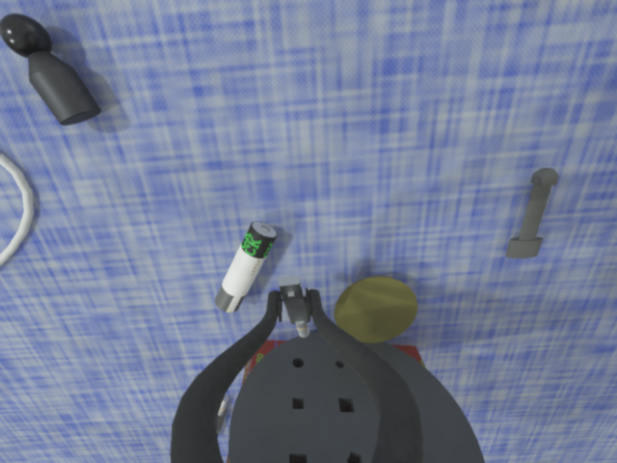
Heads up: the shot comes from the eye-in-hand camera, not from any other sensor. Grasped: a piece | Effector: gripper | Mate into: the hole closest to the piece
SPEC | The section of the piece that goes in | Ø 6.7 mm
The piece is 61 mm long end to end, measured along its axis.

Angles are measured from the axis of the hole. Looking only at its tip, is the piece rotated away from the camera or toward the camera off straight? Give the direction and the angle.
Away from the camera, 23.7°
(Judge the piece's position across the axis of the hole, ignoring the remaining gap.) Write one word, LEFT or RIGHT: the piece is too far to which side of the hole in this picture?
RIGHT
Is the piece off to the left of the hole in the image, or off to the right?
It's off to the right.
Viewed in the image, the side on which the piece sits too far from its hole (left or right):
Right
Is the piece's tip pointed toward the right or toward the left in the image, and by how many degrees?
Toward the right, 9.0°
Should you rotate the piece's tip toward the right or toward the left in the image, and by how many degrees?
Toward the left, 9.0°
